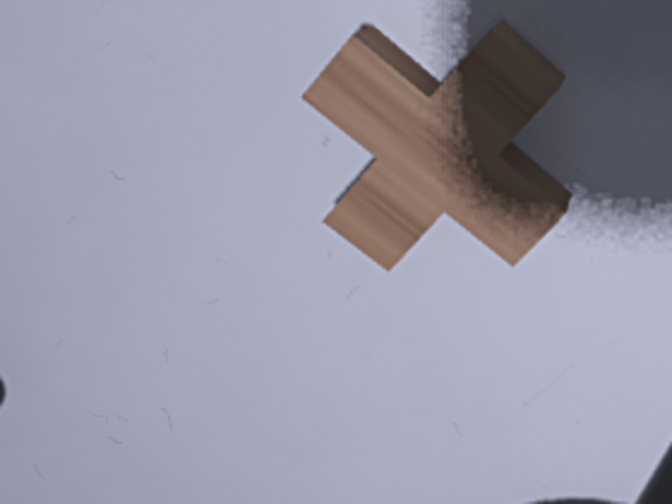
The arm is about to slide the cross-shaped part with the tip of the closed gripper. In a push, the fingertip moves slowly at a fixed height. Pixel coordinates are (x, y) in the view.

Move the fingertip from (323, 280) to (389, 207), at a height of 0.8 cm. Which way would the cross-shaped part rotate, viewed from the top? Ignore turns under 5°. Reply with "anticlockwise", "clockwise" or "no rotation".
no rotation
